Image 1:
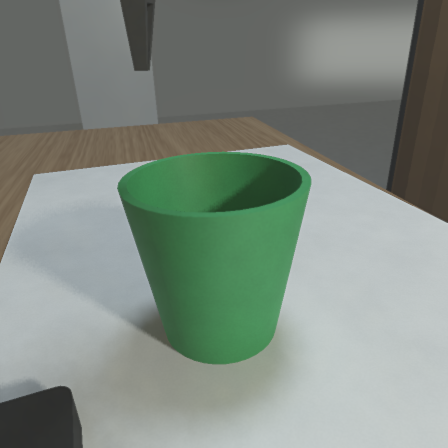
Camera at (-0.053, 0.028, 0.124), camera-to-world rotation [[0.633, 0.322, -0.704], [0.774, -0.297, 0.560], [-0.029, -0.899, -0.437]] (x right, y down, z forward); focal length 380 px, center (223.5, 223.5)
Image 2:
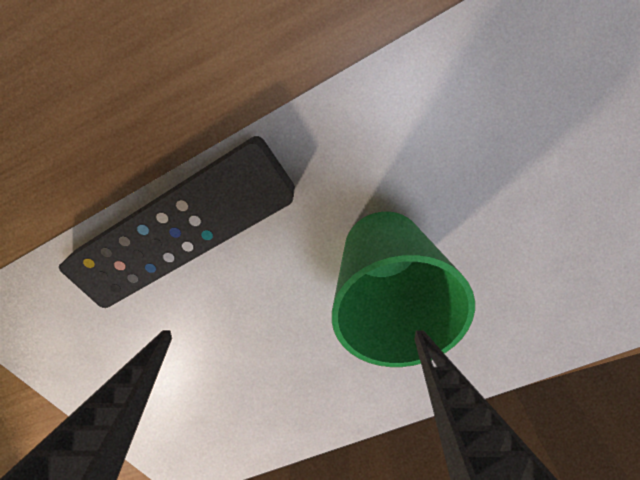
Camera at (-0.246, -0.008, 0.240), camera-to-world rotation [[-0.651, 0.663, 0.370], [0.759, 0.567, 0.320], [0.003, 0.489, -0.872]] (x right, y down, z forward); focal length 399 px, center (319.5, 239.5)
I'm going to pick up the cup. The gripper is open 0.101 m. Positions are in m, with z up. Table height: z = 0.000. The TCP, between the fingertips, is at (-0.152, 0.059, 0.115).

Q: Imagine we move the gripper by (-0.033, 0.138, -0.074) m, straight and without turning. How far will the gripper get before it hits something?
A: About 0.088 m

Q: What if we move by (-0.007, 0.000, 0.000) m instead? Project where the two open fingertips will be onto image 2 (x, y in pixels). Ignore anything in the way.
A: (180, 324) and (428, 324)

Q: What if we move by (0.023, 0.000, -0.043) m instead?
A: (175, 302) and (366, 302)

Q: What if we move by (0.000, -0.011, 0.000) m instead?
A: (146, 321) and (396, 321)

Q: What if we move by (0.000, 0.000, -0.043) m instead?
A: (199, 275) and (397, 276)

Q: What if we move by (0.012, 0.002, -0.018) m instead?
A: (173, 324) and (390, 325)

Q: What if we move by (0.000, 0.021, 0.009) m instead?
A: (209, 374) and (454, 375)
